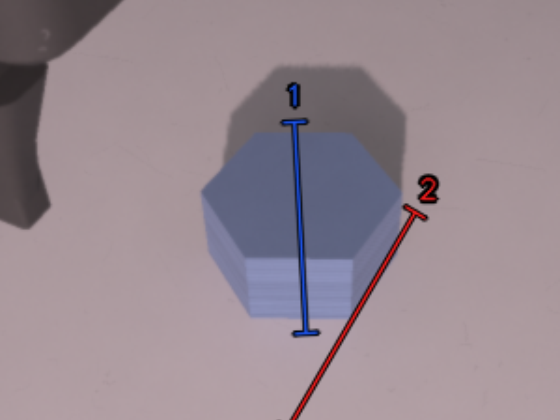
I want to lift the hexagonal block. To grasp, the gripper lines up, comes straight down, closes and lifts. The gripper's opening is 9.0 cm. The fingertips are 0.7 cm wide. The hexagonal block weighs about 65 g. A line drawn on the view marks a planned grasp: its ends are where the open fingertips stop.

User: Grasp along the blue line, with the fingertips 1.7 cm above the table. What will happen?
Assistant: It's held firmly, and lifts cleanly.
